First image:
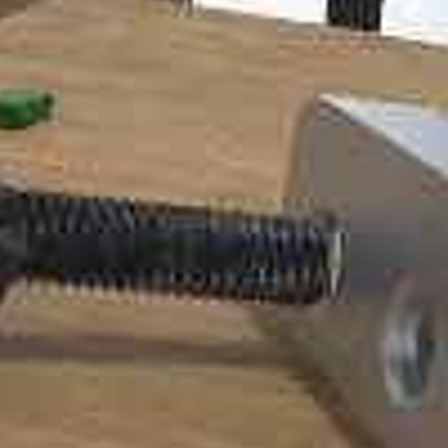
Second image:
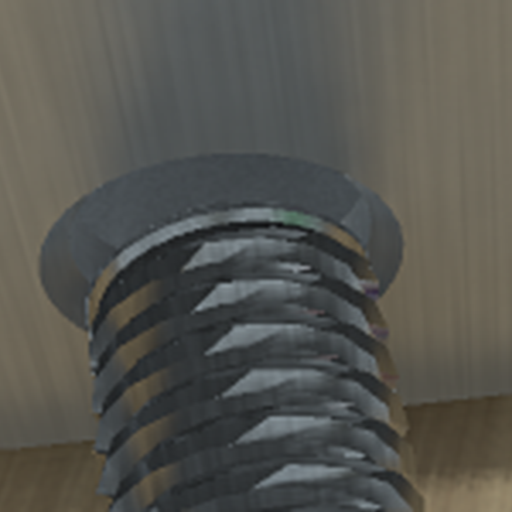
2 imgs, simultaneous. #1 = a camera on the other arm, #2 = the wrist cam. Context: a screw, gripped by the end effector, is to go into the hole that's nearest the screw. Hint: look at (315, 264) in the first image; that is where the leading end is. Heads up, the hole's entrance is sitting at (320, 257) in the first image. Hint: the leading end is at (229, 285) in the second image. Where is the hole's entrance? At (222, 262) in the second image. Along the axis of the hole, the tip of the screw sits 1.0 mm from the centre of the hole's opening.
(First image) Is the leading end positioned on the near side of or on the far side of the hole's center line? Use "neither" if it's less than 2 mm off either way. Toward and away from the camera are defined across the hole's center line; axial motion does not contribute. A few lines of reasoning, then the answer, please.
The first image: leading end at (315, 264), hole at (320, 257)
The second image: leading end at (229, 285), hole at (222, 262)
Let g be the gap along the axis, d the offset away from the first image's camera, and s the offset downward in the first image
s ≈ 1.5 mm
In the first image it looks 0.9 mm out along the axis: 0.94 g + 0.34 d = 0.9
In the second image it looks 0.4 mm across the axis (right is positive): -0.94 d + 0.34 s = 0.4
Solving: g = 0.9 mm, d = 0.1 mm
Answer: neither

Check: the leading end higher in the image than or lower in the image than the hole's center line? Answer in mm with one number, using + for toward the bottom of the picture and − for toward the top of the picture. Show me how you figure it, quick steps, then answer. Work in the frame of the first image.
Leading end at (315, 264), hole at (320, 257)
Gap along the axis ≈ 1.0 mm
Pushed straight in, it lands at (319, 264)
Its miss has a component of 6.7 px toward the bottom of the picture
Scale that way ≈ 4.6 px/mm
Offset = 6.7 / 4.6 = 1.5 mm
Answer: 1.5

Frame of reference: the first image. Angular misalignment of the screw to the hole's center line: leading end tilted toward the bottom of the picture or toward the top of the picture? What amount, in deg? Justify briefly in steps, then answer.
Leading end at (315, 264)
50 mm back along its center line: (94, 242)
If it were straight, that would be at (89, 248)
The difference has a component of 5.7 px toward the top of the picture
At about 4.82 px/mm, that's 5.7 / 4.82 = 1.2 mm
Its back end leans asin(1.2 / 50) = 1° that way, so its leading end points toward the bottom of the picture
Answer: 1 deg down

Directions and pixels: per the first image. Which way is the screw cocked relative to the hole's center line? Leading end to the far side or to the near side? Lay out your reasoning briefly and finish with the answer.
If it were straight, the screw would be seen about 71° from end-on
It's seen about 66° from end-on
Its back end leans 71 - 66 = 5° to the near side, so its leading end points to the far side
Answer: far side
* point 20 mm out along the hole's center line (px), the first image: (232, 251)
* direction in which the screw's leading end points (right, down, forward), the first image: [0.95, 0.06, 0.31]
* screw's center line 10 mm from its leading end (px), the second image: (248, 418)
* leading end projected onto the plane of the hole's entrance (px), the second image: (228, 273)

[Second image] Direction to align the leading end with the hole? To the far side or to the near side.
near side
